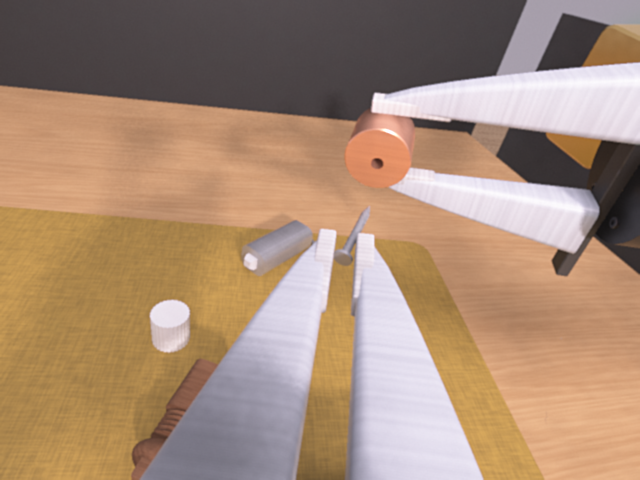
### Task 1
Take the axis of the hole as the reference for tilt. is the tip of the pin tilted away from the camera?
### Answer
no

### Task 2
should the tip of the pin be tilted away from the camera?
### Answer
yes

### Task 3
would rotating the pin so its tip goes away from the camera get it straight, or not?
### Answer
yes

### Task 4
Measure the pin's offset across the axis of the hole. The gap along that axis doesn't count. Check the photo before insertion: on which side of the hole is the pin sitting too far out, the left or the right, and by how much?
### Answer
The right, 1.4 mm

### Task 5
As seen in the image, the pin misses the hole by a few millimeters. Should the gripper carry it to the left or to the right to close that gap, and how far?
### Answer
To the left, 1.4 mm

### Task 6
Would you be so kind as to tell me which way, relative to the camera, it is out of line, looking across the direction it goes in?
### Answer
Away from the camera

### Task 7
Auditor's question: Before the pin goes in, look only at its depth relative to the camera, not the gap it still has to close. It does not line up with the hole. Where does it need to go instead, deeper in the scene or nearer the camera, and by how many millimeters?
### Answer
Nearer the camera, 0.9 mm

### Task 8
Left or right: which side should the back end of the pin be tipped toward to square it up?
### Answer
Right
